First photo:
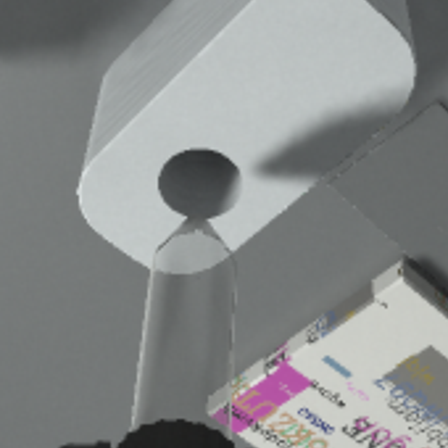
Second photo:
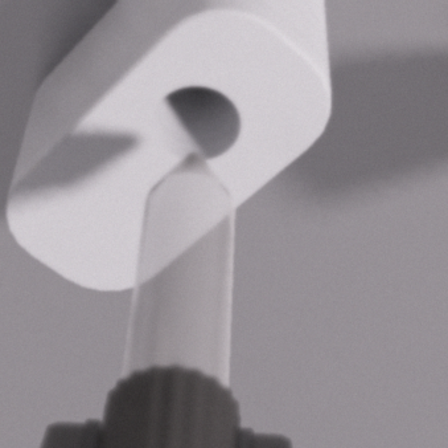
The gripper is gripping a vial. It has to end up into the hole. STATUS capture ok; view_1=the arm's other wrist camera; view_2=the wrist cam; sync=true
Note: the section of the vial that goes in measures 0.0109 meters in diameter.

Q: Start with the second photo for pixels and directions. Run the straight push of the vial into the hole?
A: Yes. It's lined up and straight, so push it straight in.
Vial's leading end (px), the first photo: (197,221)
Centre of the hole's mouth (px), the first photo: (200,184)
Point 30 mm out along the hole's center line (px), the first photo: (188,327)
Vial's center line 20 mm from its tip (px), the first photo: (189,320)
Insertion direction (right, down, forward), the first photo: [0.07, -0.68, 0.73]
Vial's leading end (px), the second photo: (193,161)
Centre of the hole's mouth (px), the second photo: (196,124)
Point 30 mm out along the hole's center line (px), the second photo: (184,272)
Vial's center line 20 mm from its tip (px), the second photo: (184,263)
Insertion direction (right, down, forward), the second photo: [0.07, -0.69, 0.72]
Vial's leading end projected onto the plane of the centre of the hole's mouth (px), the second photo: (196,123)
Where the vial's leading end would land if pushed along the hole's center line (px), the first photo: (200,185)

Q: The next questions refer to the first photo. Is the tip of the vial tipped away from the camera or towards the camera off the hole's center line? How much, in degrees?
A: 0 degrees
